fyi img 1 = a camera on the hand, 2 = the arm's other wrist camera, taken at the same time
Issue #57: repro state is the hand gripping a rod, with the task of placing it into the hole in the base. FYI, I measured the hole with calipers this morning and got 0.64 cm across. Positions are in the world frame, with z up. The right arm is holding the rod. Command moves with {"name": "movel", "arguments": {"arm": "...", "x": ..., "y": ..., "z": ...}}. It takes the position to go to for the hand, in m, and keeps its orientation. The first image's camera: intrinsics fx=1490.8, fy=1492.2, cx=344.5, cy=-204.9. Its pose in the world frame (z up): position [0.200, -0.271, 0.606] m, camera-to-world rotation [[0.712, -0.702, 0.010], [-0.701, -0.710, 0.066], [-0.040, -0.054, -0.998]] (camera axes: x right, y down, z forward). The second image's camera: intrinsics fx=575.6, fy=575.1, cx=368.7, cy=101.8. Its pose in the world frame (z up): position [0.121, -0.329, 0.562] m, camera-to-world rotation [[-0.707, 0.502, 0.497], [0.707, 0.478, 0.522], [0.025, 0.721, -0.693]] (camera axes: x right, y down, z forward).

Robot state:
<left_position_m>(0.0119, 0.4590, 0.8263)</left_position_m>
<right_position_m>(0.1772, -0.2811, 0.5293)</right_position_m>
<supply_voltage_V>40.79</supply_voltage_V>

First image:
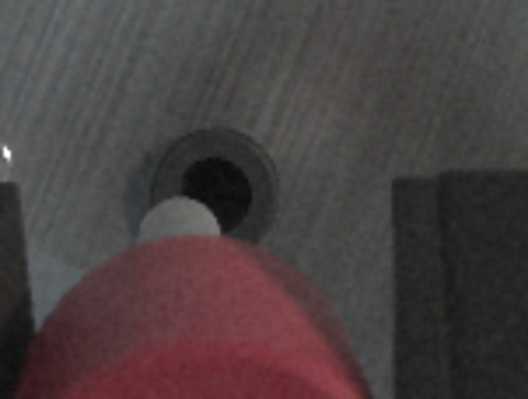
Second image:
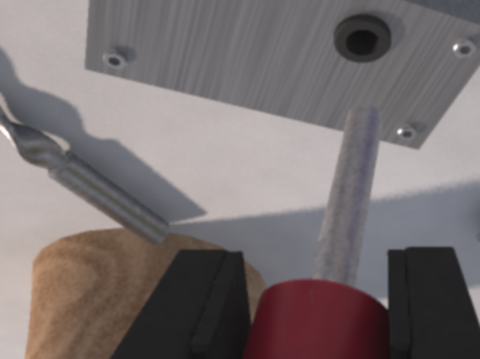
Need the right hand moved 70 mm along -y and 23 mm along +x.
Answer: {"name": "movel", "arguments": {"arm": "right", "x": 0.2002, "y": -0.3511, "z": 0.5293}}
